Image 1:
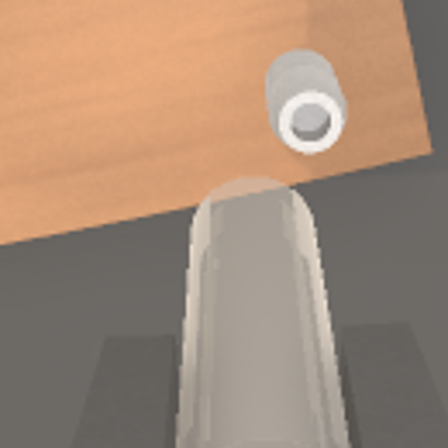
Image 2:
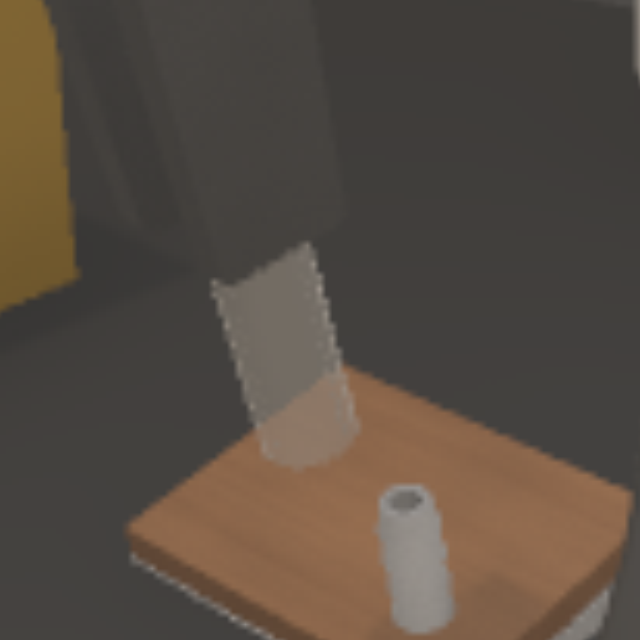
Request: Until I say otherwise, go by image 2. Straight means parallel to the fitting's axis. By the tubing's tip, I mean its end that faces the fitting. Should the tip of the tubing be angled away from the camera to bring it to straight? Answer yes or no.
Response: no
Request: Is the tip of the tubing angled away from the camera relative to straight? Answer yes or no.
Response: yes
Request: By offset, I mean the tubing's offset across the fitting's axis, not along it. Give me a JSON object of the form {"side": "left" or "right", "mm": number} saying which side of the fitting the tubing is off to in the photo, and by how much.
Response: {"side": "left", "mm": 10.9}
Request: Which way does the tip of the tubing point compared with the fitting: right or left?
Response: Right
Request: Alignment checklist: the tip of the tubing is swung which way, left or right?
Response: right
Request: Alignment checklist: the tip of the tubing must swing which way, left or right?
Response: left
